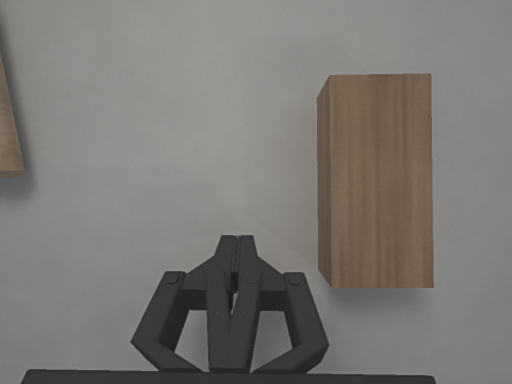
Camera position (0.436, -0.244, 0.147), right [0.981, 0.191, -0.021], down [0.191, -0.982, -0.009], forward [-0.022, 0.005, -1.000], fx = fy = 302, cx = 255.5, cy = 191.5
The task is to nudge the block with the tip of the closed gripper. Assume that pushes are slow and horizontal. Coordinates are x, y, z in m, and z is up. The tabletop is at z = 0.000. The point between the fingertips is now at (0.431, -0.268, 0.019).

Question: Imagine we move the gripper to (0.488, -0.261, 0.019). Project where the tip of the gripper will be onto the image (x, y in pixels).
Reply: (375, 257)

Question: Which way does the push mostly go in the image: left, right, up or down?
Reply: right

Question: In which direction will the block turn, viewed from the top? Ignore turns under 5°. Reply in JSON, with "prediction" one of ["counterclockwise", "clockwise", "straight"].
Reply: {"prediction": "counterclockwise"}
